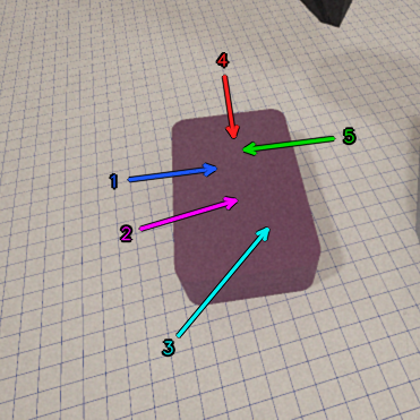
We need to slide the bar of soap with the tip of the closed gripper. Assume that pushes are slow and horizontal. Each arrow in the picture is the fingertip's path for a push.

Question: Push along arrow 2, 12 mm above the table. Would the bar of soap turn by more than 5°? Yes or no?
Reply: No
